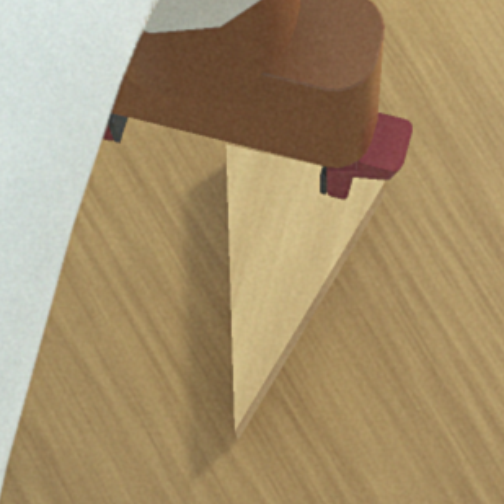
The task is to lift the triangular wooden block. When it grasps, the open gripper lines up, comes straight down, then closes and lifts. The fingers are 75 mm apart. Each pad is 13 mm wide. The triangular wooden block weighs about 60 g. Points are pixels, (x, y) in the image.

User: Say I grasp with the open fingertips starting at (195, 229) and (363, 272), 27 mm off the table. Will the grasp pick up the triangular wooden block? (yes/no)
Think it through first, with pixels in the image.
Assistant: Way in: clear.
Between the pads: nothing. They close 5 mm short of it.
Answer: no
